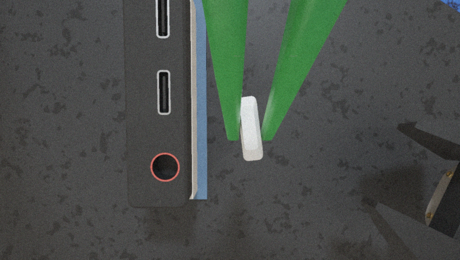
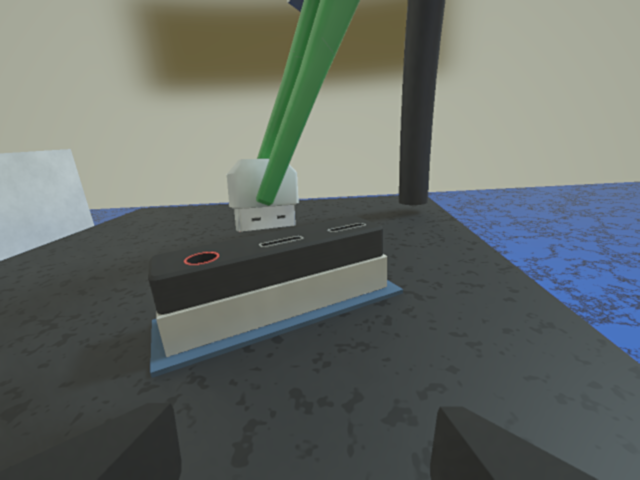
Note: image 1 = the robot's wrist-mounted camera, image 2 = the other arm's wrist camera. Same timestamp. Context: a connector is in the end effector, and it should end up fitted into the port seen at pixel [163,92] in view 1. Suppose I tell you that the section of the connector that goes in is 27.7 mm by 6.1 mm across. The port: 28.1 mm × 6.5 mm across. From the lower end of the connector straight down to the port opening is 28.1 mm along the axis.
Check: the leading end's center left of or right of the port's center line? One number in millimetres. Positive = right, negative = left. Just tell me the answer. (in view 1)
59
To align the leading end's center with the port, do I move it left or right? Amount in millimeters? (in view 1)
Left, 59 mm
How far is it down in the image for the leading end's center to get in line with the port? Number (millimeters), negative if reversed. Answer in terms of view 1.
-25
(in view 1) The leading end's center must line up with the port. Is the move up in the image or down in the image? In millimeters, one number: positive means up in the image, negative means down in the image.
25
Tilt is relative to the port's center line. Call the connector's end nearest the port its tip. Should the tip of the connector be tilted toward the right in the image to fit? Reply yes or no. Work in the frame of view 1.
no
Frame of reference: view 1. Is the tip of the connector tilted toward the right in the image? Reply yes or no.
yes
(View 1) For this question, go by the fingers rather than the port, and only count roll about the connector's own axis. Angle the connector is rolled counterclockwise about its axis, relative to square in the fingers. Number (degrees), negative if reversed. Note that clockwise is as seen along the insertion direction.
7
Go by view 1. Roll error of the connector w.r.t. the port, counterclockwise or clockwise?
Counterclockwise
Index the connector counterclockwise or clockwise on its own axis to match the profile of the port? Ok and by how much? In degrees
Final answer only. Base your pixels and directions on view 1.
Clockwise, 7°
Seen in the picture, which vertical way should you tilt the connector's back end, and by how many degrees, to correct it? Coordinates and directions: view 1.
Down, 5°
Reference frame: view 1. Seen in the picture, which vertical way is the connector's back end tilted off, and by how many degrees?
Up, 5°
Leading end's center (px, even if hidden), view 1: x=252, y=130
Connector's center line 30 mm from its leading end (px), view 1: x=249, y=127
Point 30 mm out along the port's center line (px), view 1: x=150, y=87
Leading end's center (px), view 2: x=267, y=228
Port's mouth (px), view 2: x=281, y=241
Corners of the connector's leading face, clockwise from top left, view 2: x=235, y=230, x=290, y=224, x=296, y=225, x=239, y=232
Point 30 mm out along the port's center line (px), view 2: x=276, y=197
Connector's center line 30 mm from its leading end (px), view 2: x=262, y=161
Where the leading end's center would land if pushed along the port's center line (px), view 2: x=273, y=282
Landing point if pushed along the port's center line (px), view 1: x=249, y=128
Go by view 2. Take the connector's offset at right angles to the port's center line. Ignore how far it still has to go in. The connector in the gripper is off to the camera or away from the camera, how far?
To the camera, 63 mm.
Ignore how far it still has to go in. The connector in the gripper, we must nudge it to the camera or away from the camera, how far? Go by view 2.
Away from the camera, 63 mm.
